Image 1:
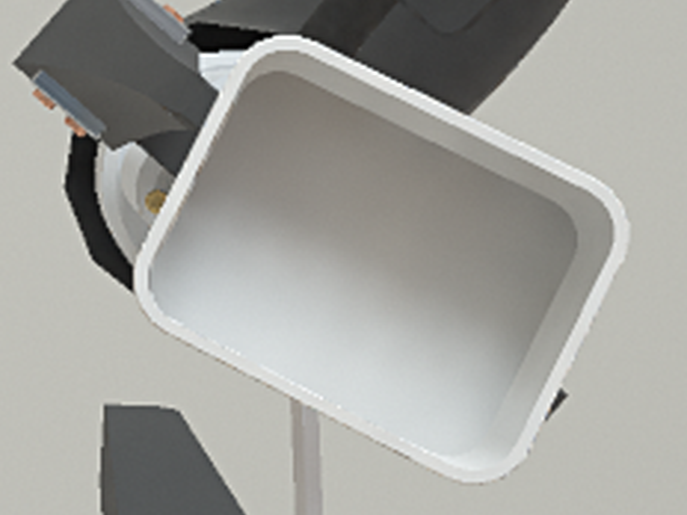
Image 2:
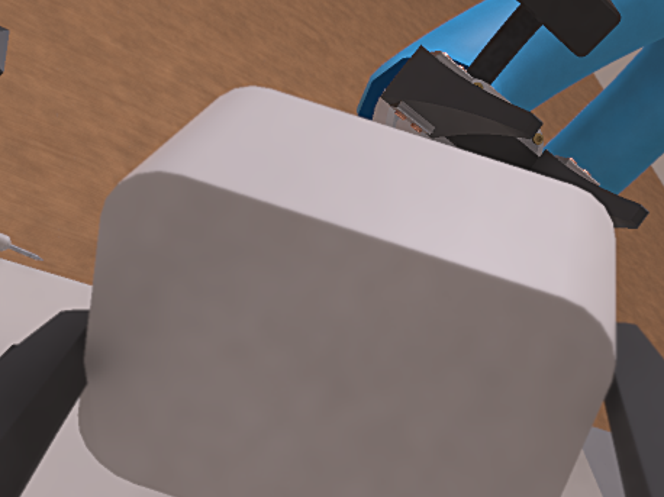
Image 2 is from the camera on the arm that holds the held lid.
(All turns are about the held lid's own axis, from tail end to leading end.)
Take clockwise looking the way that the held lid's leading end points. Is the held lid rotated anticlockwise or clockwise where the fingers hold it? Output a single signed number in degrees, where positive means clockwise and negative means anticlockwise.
+14
